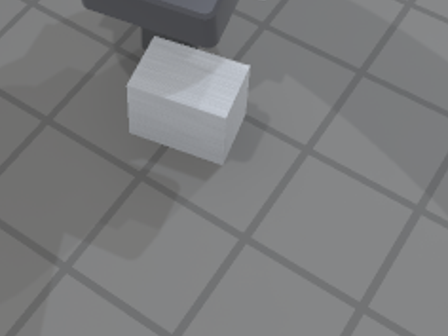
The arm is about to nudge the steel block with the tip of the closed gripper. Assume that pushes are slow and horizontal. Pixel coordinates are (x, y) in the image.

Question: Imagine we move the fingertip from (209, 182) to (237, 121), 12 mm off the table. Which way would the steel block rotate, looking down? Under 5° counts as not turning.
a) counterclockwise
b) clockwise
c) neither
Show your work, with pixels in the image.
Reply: In the image, it goes mostly up.
The center of mass is at (188, 100). Projected to the push's height, it's at (188, 108).
The push's line passes right of the center of mass.
Pushing up, right of the center of mass, turns it counterclockwise.
Answer: a
